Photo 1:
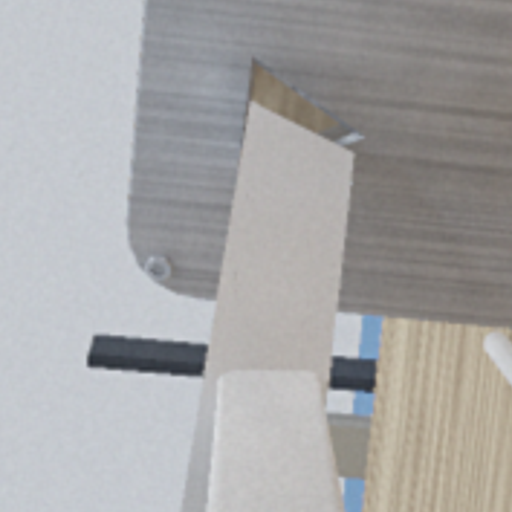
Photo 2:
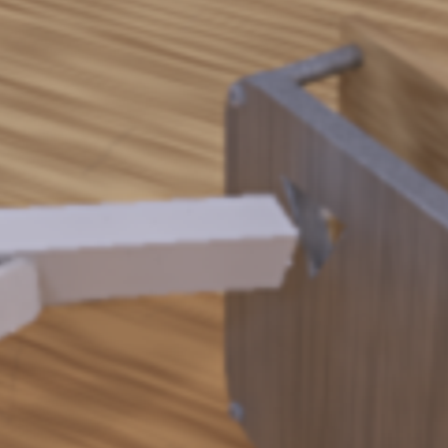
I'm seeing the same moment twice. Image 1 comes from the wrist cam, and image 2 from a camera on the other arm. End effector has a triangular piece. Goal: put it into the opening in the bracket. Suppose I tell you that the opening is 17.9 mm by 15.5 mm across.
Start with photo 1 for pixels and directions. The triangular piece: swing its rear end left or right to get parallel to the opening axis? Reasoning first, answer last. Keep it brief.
Tip at (286, 146)
30 mm back along its center line: (262, 305)
If it were straight, that would be at (295, 247)
The difference has a component of 38.2 px left
At about 7.73 px/mm, that's 38.2 / 7.73 = 4.9 mm
Its rear end leans asin(4.9 / 30) = 9° that way, so its tip points right
Final answer: Right

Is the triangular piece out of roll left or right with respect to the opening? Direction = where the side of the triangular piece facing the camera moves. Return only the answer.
Left

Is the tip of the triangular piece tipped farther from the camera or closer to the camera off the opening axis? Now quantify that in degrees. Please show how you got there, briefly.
If it were straight, the triangular piece would be seen about 25° from end-on
It's seen about 44° from end-on
Its rear end leans 44 - 25 = 19° farther from the camera, so its tip points closer to the camera
Final answer: Closer, 19°

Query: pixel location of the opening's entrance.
(284, 128)

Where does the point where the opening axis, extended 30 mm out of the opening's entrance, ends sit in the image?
(293, 224)

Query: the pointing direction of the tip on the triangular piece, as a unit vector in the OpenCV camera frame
[0.10, -0.81, 0.58]

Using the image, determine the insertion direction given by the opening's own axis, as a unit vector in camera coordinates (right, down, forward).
[-0.05, -0.58, 0.81]

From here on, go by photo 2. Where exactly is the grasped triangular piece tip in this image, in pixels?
(285, 238)

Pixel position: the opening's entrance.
(313, 227)

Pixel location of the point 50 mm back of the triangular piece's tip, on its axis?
(13, 254)

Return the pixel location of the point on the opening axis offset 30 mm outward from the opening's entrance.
(175, 280)

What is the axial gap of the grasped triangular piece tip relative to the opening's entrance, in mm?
6.3 mm

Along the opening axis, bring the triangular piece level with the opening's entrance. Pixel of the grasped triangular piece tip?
(313, 227)

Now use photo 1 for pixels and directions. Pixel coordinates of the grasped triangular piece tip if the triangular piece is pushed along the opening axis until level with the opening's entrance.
(284, 127)
